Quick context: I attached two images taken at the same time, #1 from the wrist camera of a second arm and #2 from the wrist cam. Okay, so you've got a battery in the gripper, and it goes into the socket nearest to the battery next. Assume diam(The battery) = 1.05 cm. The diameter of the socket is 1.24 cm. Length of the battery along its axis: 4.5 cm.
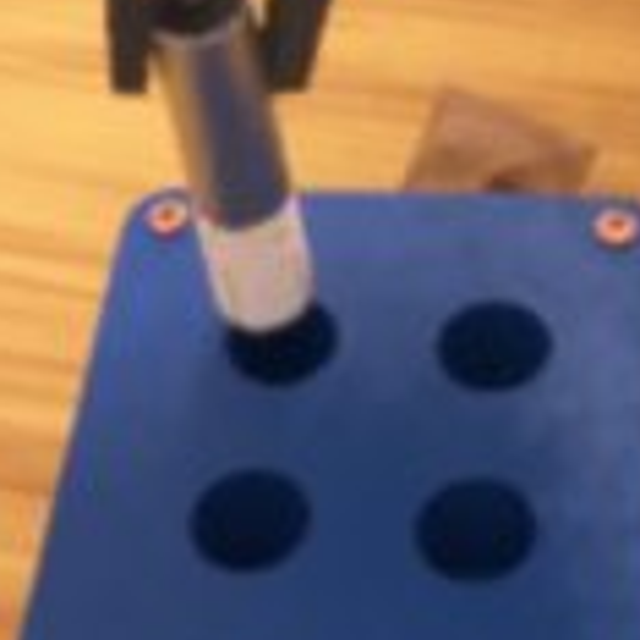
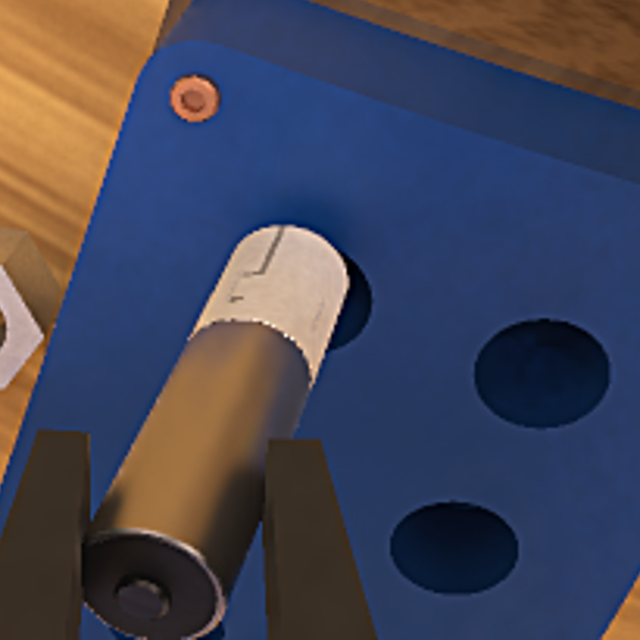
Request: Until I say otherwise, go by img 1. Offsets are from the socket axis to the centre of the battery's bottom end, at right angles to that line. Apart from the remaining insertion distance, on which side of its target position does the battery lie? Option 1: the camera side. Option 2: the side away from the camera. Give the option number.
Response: 2
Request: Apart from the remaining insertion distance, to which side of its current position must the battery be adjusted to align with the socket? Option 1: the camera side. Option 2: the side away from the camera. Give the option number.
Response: 1
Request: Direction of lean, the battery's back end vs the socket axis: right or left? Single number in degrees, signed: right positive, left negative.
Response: -1
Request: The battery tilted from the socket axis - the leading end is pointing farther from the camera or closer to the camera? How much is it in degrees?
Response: Farther, 2°
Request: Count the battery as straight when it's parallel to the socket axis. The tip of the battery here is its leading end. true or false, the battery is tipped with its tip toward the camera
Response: false
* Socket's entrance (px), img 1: [282, 339]
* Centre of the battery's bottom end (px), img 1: [264, 290]
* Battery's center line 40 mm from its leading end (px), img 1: [203, 29]
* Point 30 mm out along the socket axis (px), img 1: [245, 146]
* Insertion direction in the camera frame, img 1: [0.09, 0.72, 0.69]
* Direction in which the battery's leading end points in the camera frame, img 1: [0.11, 0.70, 0.71]
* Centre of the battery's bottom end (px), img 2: [289, 274]
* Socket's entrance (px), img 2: [304, 297]
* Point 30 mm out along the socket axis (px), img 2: [232, 485]
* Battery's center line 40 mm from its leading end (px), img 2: [162, 554]
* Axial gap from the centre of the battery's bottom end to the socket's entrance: 3.4 mm
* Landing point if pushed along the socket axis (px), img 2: [296, 257]
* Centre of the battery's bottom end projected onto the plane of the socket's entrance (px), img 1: [268, 310]
